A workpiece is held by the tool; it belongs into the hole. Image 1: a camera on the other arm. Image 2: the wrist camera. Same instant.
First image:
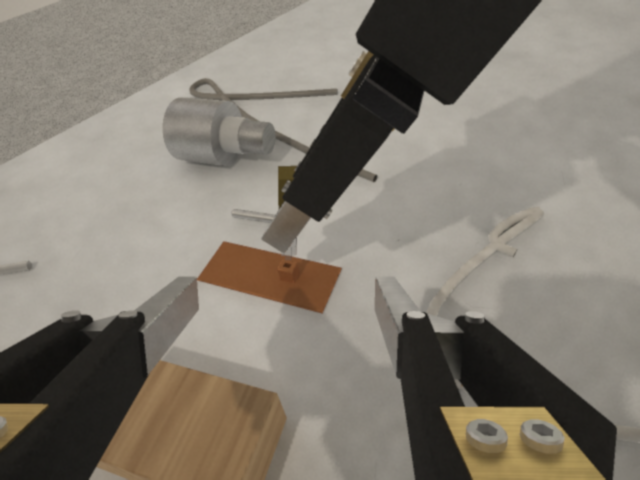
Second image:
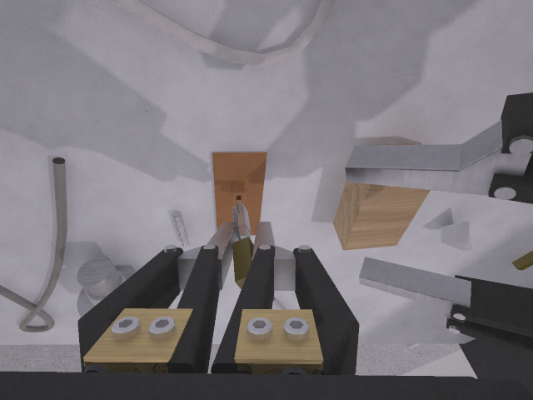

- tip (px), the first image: (288, 258)
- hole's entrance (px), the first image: (287, 265)
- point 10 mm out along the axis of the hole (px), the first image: (284, 253)
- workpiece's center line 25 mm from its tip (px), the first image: (288, 227)
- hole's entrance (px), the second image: (238, 197)
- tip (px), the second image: (239, 202)
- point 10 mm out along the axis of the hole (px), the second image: (239, 209)
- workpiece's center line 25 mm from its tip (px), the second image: (242, 230)
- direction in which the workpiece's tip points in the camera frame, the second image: [-0.15, -0.57, 0.81]
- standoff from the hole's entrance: 5.9 mm
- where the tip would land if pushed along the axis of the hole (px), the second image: (238, 195)
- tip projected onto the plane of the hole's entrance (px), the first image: (289, 265)
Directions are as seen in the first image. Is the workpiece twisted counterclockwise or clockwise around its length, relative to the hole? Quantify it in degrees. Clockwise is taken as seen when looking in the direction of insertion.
Can't tell exactly from this view: probably between 14.0° counterclockwise and 58.0° counterclockwise. I'd look again from closer, or from another side.
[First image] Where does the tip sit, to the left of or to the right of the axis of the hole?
right
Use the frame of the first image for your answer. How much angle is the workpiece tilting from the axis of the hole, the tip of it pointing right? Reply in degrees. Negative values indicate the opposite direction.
-8.5
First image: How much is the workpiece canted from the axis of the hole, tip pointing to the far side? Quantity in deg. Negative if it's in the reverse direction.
+6.2
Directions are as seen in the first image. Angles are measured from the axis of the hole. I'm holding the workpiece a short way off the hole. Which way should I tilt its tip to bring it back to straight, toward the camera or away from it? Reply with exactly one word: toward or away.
toward
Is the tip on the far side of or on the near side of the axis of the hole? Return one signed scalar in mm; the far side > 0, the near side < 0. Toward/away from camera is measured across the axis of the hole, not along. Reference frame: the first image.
-0.8
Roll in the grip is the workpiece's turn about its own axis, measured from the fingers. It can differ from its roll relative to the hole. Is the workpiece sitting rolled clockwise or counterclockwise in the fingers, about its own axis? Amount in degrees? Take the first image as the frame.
Can't tell exactly from this view: somewhere between 11.0° clockwise and 32.0° counterclockwise. I'd look again from closer, or from another side.
